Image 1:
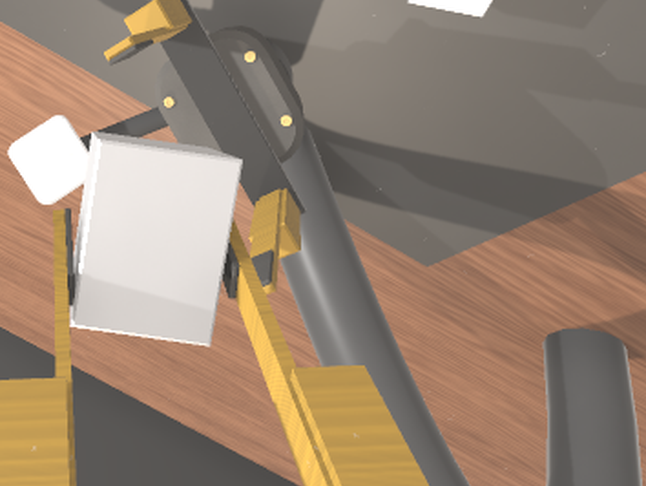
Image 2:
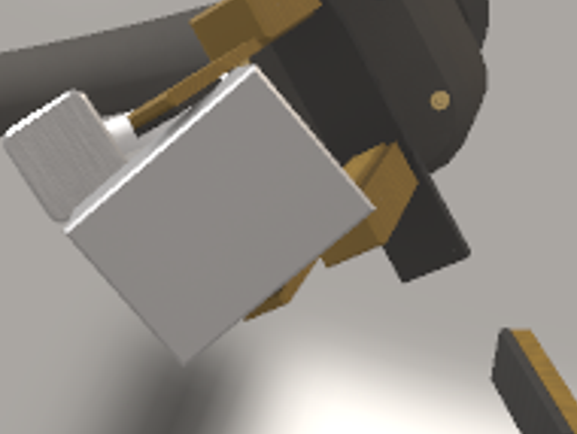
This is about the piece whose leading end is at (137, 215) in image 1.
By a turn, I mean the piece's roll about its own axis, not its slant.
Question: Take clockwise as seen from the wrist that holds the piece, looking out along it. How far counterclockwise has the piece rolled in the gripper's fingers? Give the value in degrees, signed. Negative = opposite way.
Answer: -11
